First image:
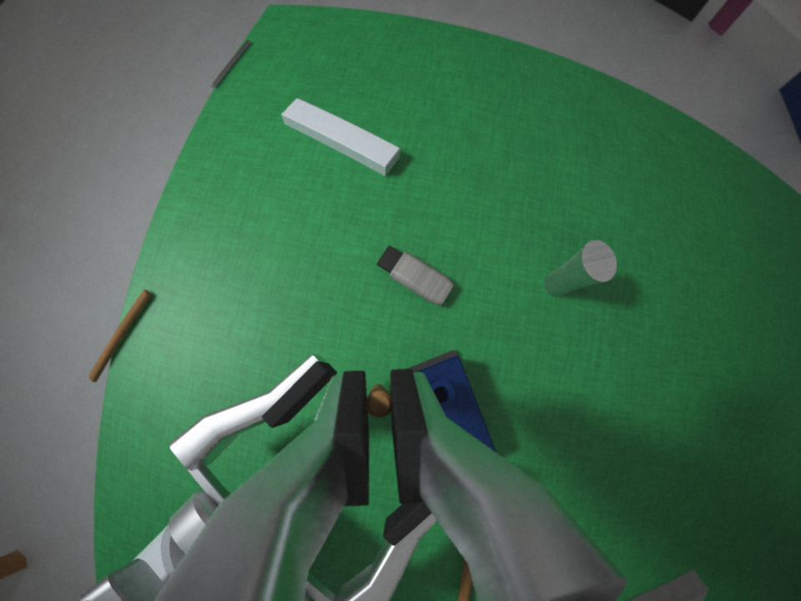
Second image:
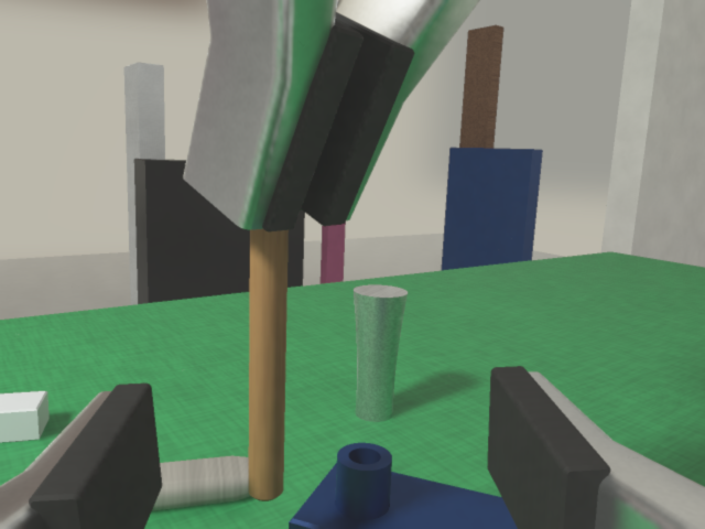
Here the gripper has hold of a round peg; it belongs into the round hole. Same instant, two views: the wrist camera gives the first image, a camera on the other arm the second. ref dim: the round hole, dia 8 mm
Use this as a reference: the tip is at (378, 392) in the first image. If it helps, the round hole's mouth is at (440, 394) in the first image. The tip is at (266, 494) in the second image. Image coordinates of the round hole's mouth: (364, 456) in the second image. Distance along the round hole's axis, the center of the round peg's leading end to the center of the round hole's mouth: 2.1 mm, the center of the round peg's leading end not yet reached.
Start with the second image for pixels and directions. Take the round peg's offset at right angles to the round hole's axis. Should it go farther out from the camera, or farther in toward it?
Farther out from the camera, 20.3 mm.
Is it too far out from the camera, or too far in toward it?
Too far in toward the camera, 20.3 mm.
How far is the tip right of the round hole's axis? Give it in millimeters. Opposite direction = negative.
-21.9
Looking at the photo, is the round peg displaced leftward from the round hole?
Yes
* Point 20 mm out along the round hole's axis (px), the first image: (448, 397)
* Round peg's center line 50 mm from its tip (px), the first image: (378, 398)
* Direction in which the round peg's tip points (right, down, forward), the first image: [-0.05, 0.20, 0.98]
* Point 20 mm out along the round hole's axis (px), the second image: (368, 378)
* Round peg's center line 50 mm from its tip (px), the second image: (268, 257)
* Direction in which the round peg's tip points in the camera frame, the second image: [-0.04, 0.98, 0.18]
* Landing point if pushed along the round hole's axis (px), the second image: (265, 503)
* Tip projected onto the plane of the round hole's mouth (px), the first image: (378, 391)
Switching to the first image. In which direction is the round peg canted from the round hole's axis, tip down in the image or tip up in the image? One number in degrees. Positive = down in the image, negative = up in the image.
+0.3
